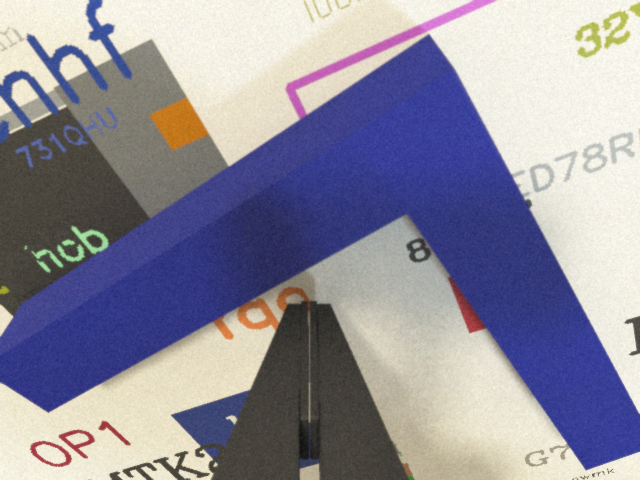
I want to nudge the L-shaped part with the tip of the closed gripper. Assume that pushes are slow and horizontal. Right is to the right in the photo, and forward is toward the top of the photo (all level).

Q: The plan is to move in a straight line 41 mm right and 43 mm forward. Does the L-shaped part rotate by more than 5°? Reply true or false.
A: false
